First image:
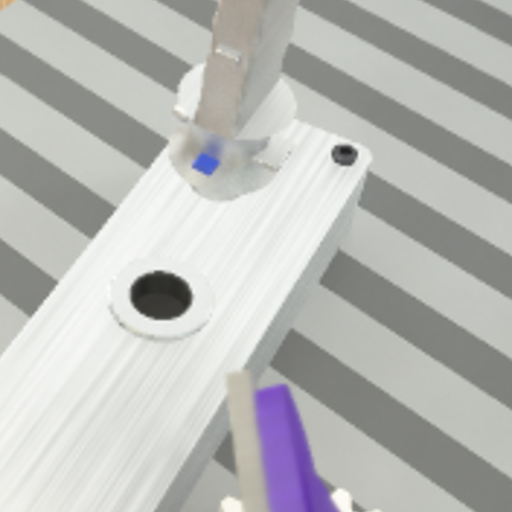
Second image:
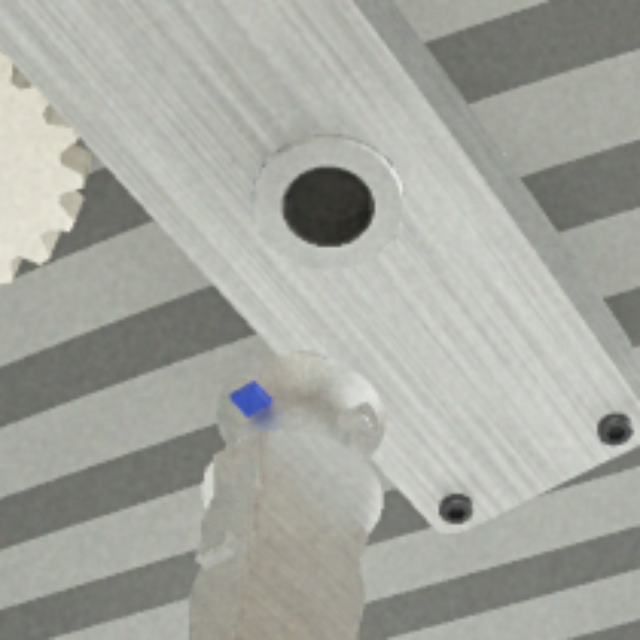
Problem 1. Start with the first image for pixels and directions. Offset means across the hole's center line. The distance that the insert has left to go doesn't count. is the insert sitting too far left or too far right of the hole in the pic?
too far right
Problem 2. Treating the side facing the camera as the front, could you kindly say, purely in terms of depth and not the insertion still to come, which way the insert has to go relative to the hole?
Toward the front
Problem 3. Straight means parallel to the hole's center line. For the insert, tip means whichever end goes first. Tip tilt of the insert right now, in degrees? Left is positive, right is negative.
+3.3°
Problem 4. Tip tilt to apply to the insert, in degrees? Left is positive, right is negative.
-3.3°
